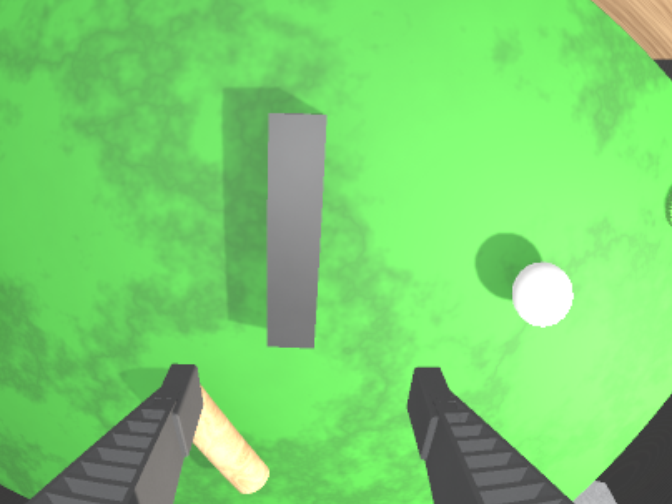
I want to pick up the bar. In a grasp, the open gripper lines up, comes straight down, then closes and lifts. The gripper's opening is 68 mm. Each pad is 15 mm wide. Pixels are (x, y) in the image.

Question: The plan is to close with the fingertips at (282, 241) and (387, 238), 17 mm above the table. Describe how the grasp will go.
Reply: A finger hits the bar on the way in.
